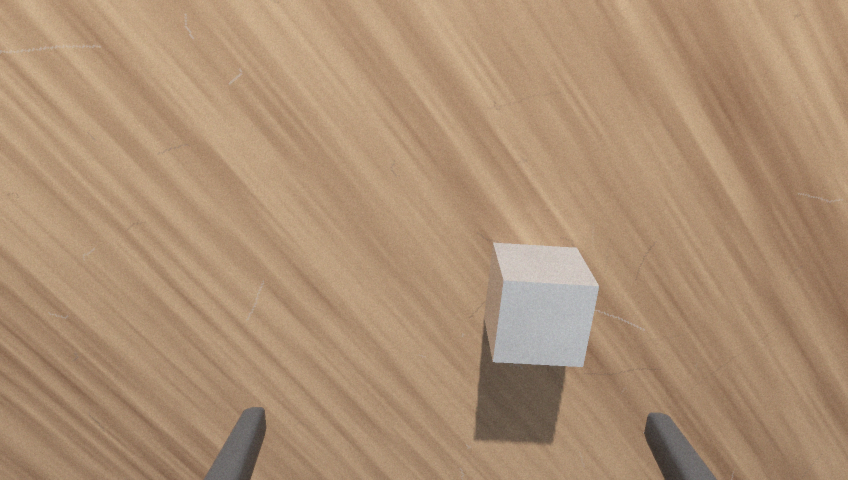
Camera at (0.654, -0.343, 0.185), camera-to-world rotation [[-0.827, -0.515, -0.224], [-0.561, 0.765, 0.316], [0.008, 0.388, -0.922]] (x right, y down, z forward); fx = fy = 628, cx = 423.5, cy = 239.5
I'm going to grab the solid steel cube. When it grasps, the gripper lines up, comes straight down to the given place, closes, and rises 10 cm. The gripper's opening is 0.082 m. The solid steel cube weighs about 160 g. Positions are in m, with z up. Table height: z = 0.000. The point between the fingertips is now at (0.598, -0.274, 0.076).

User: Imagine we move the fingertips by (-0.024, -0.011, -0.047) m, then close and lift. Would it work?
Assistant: No.

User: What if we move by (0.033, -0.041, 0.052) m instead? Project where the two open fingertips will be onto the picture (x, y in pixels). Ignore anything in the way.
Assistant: (72, 334) and (839, 346)

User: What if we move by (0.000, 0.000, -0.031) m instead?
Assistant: (292, 342) and (606, 347)

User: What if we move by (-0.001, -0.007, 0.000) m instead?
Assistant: (286, 399) and (671, 404)

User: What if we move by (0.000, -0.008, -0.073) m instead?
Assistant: (329, 252) and (586, 256)

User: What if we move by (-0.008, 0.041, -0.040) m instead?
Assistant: (252, 436) and (527, 440)

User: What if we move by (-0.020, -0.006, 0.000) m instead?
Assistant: (359, 440) and (731, 445)

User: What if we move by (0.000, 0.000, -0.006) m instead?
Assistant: (271, 401) and (637, 406)

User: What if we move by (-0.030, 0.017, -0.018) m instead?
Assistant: (353, 470) and (667, 474)
